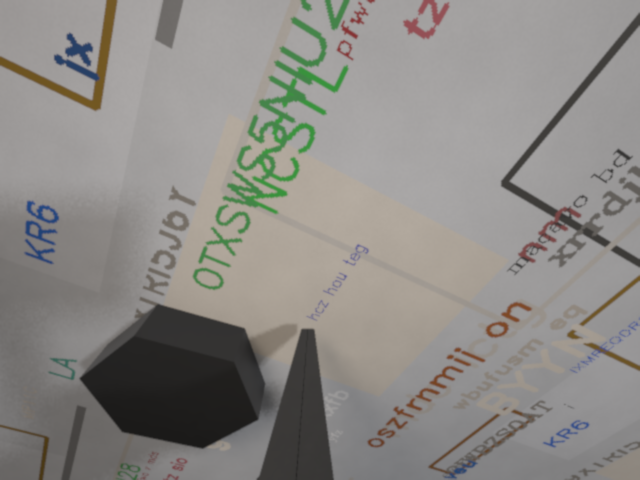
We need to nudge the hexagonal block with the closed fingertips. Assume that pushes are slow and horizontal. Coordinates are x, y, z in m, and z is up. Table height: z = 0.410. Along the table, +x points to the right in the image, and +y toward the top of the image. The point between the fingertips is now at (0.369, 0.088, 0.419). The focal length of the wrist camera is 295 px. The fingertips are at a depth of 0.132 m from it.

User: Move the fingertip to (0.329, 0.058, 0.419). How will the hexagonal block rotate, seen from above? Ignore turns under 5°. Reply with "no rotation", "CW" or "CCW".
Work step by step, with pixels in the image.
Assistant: The push goes from (308, 332) to (227, 376).
In the image, it goes mostly left.
The center of mass is at (182, 381).
The push's line passes below the center of mass.
Pushing left, below the center of mass, turns it clockwise.
Answer: CW

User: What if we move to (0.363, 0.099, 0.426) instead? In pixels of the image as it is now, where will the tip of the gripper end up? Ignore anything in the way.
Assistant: (292, 323)
